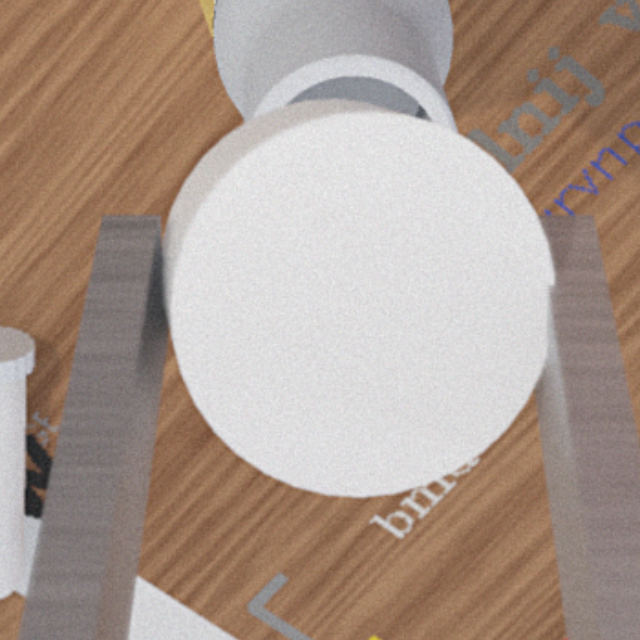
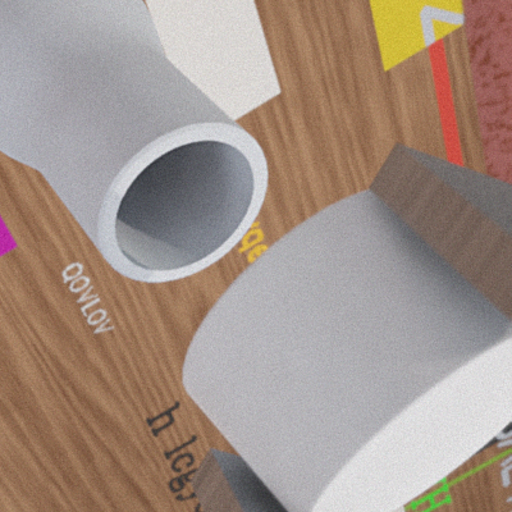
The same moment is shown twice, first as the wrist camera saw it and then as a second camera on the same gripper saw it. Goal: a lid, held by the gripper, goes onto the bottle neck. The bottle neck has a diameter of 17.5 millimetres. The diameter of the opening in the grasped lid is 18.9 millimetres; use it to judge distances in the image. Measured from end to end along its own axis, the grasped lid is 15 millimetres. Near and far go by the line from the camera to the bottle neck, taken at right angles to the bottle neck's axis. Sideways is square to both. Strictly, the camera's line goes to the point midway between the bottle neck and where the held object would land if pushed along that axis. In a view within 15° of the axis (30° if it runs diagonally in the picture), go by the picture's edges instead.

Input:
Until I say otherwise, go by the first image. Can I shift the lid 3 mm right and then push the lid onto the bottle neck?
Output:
Not yet. Tilt the lid's rear end 8° left and 16° away from the camera, pivoting on its leading end. Then make that move, and push it straight on.
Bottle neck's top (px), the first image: (352, 160)
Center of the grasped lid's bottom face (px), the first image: (330, 267)
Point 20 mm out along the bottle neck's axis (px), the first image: (368, 267)
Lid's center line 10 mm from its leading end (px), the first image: (353, 292)
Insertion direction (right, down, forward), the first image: [-0.05, -0.39, 0.92]
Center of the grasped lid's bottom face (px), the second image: (301, 298)
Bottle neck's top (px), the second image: (184, 208)
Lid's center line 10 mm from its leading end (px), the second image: (388, 387)
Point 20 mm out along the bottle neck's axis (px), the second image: (298, 335)
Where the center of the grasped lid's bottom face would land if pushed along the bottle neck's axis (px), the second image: (193, 183)
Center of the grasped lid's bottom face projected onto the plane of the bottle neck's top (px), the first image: (319, 167)
